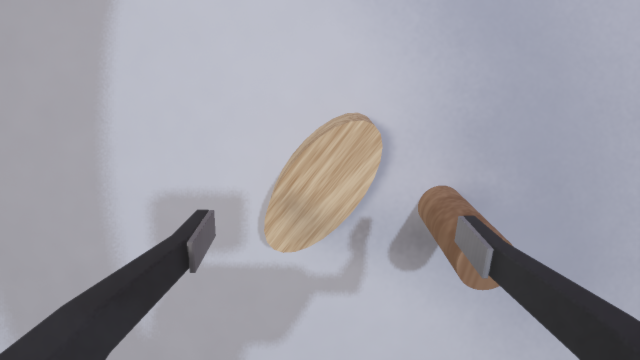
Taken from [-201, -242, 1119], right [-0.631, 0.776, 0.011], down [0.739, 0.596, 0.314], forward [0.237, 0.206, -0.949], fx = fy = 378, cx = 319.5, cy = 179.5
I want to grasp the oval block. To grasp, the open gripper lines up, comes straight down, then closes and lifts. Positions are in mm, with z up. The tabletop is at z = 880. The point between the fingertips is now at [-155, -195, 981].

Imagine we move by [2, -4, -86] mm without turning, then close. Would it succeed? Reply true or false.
true

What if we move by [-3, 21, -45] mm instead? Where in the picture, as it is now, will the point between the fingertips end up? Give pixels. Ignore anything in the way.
[366, 207]

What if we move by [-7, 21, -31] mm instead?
[375, 213]
